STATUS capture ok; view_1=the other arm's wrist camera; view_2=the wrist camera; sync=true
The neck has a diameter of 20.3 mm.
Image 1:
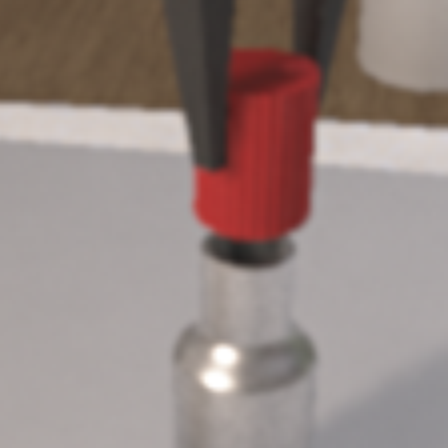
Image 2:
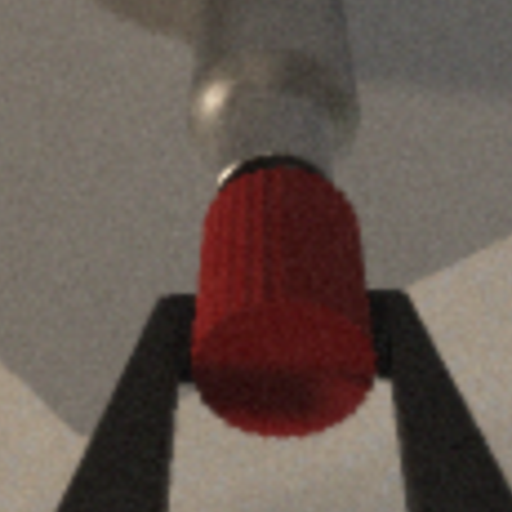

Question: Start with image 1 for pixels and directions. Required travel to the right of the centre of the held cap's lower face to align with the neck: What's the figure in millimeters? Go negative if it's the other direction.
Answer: -0.6

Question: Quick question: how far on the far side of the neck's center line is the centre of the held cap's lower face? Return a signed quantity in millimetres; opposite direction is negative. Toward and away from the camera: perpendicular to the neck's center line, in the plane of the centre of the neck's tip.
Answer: 0.7
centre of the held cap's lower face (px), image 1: (252, 210)
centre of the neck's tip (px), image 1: (248, 245)
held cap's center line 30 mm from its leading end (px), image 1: (257, 79)
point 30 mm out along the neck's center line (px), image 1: (252, 117)
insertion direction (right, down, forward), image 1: [-0.08, 0.85, 0.52]
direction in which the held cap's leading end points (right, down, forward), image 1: [-0.08, 0.85, 0.52]
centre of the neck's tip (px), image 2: (274, 204)
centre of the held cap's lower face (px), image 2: (281, 233)
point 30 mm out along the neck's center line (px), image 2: (276, 323)
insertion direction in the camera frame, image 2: [0.00, -0.52, 0.86]
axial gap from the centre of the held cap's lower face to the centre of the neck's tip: 8.0 mm
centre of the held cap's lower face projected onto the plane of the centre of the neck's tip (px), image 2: (280, 205)
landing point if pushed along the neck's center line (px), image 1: (251, 243)
